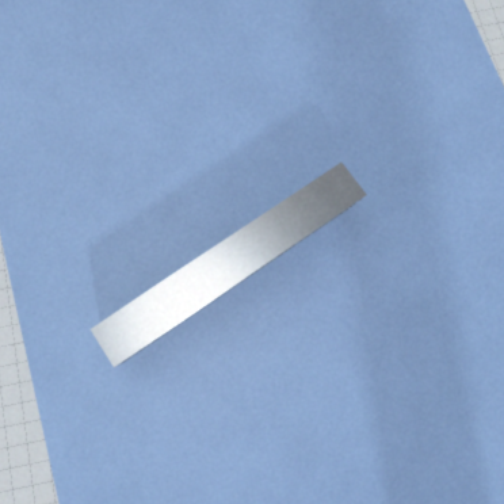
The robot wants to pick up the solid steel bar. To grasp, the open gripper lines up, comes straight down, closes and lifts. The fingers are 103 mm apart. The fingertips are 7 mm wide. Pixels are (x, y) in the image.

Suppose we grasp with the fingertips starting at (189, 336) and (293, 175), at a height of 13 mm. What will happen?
It swings in the fingers, since they grip too far from its center of mass.
